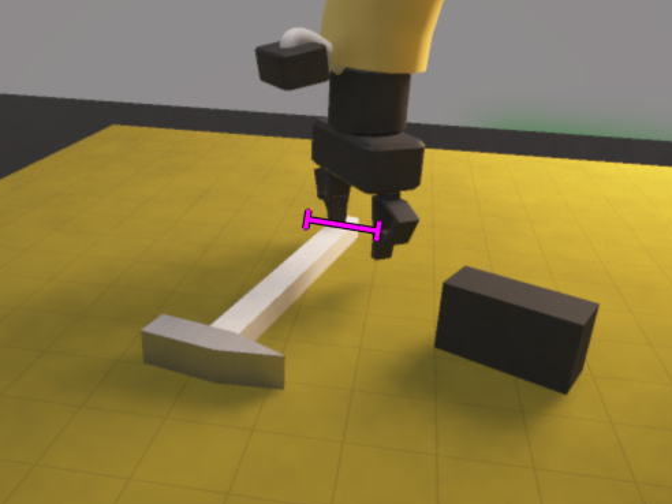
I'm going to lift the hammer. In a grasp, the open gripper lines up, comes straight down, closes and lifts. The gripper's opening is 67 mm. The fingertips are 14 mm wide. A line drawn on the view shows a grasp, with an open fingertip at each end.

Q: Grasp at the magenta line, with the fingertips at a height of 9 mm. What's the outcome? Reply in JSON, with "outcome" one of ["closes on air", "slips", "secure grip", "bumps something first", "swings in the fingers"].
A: {"outcome": "swings in the fingers"}
